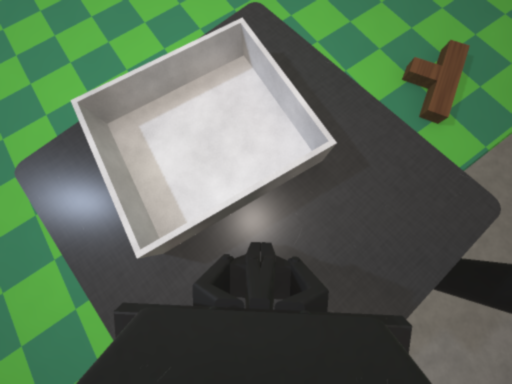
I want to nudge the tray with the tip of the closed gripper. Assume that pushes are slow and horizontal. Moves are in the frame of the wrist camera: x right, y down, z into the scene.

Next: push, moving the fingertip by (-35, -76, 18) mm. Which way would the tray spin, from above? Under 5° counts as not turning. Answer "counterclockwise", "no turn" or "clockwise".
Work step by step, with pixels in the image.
The push goes from (260, 255) to (218, 158).
In the image, it goes mostly up.
The center of mass is at (205, 136).
The push's line passes through the center of mass.
Pushing up, through the center of mass, slides it with almost no turn.
Answer: no turn

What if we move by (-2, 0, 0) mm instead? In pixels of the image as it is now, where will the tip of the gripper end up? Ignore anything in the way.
(258, 255)

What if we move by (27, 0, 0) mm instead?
(296, 255)

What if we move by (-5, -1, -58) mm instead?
(253, 295)
